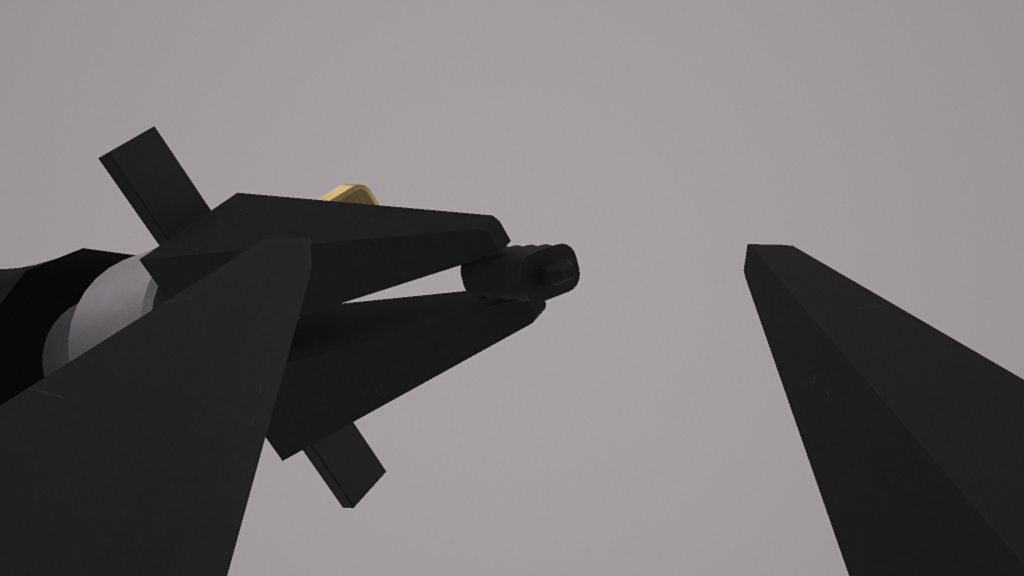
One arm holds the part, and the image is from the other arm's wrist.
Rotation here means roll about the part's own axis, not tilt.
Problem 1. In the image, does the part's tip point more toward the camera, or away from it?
toward
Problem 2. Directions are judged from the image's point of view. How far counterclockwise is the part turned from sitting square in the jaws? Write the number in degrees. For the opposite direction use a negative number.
-17
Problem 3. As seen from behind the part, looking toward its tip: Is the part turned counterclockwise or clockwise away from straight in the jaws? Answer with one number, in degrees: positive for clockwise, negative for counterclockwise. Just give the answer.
-17
